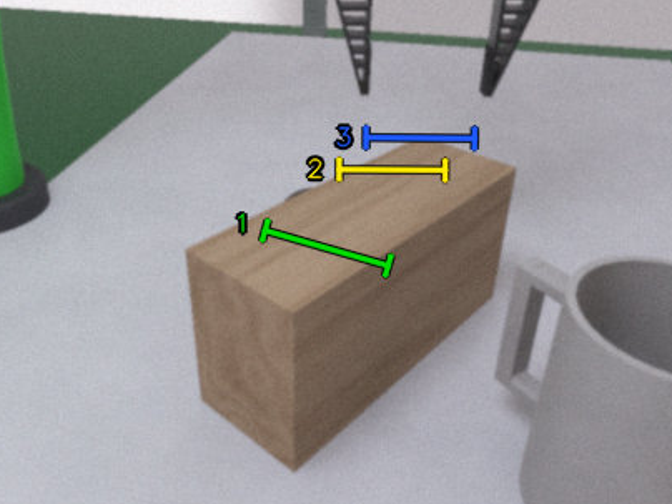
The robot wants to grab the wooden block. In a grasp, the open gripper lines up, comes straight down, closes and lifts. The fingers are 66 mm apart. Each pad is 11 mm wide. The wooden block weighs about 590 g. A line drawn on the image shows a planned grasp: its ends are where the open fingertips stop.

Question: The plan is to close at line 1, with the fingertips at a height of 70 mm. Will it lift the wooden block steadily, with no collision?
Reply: No
